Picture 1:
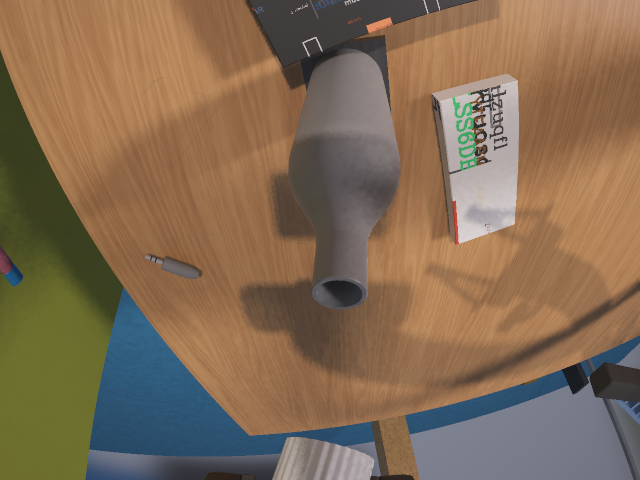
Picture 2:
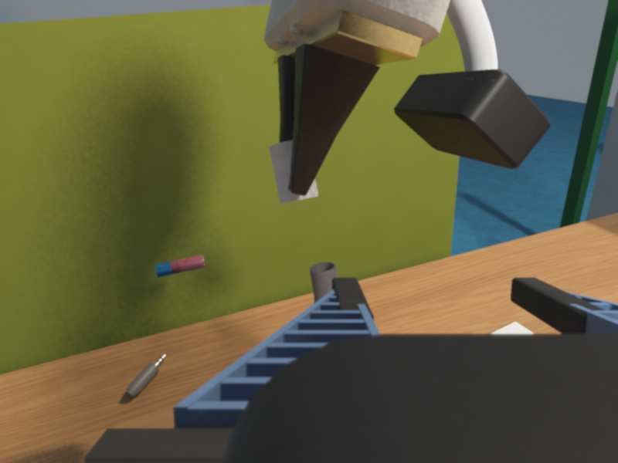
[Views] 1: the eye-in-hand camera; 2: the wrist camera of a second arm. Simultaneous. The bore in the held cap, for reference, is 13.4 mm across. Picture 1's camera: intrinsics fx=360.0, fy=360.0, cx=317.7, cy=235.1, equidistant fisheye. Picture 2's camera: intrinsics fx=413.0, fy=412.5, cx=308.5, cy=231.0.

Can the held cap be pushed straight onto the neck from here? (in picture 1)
No. Tilt the held cap's back end 11.3° right, pivoting on its leading end. Shift the held cap 5.9 mm toward the camera. Then push it straight on.
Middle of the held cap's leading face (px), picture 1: [329, 451]
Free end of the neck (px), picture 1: [339, 294]
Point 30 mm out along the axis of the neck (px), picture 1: [331, 426]
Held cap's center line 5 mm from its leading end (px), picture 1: [322, 475]
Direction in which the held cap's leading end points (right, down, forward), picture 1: [0.27, -0.68, 0.68]
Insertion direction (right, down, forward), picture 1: [0.08, -0.71, 0.70]
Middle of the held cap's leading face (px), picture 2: [299, 199]
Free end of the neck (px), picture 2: [322, 267]
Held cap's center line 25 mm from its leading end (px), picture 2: [288, 143]
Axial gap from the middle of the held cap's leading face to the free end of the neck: 33.7 mm
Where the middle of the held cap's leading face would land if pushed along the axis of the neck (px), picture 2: [310, 269]
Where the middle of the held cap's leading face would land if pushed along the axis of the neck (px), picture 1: [338, 308]
